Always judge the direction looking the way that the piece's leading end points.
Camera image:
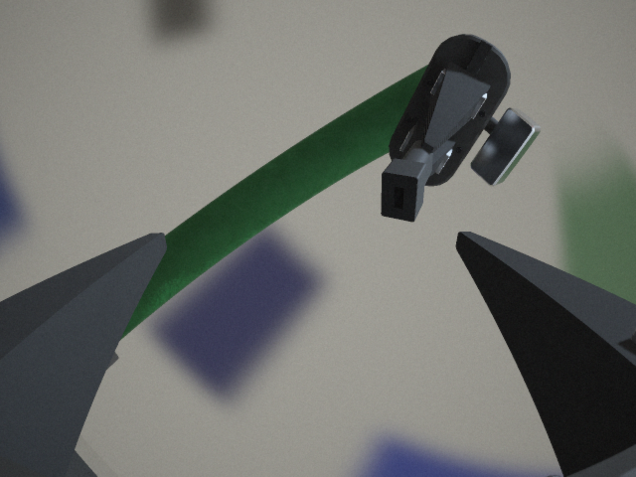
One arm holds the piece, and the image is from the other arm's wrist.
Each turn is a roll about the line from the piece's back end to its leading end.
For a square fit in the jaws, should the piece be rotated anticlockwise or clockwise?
anticlockwise

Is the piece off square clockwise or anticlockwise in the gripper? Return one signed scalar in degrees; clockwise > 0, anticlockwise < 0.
25

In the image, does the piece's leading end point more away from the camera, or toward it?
toward
